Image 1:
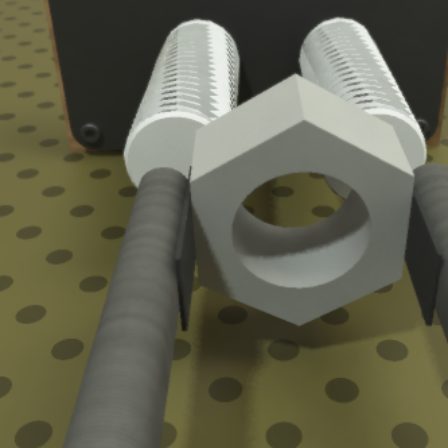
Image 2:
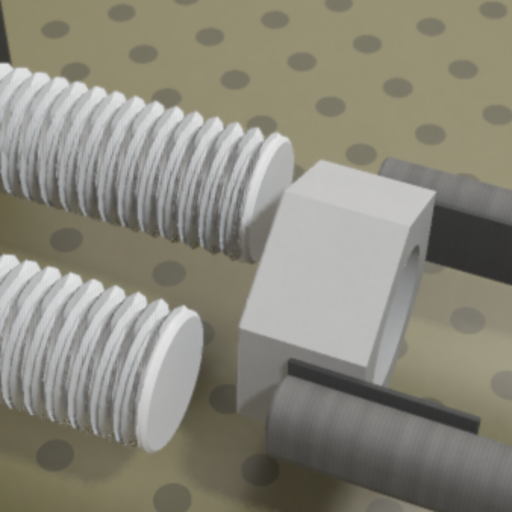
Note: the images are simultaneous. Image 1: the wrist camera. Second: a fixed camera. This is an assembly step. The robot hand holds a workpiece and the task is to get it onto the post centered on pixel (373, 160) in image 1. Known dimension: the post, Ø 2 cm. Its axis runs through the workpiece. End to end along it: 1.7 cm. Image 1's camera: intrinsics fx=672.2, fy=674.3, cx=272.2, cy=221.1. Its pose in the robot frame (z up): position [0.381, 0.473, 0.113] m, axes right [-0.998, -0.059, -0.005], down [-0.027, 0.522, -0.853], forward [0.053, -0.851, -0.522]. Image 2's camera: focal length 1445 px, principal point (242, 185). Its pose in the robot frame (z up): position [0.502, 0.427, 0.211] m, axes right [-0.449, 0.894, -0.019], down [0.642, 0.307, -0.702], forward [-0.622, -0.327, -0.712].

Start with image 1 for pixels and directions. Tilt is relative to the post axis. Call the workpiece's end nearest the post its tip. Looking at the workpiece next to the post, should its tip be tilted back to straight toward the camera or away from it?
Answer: Its tip should be tilted back away from the camera.

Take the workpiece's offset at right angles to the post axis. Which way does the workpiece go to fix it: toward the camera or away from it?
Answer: Away from the camera, 4.1 mm.

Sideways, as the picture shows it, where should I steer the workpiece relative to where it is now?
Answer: Further right

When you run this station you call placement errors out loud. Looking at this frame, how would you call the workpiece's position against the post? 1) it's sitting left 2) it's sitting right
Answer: 1
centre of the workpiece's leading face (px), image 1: (293, 176)
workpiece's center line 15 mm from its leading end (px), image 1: (300, 225)
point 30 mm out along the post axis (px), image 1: (406, 255)
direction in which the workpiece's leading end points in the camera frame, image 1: [-0.04, -0.55, 0.83]
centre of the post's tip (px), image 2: (272, 201)
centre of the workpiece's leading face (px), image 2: (278, 283)
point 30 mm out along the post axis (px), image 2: (471, 256)
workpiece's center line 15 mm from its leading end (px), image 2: (382, 314)
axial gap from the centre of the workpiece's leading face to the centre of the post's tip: 6.6 mm
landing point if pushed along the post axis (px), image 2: (234, 270)
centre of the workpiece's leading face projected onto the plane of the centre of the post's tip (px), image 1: (291, 159)

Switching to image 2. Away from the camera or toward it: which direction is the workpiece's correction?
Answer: Away from the camera.

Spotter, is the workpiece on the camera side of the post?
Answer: Yes
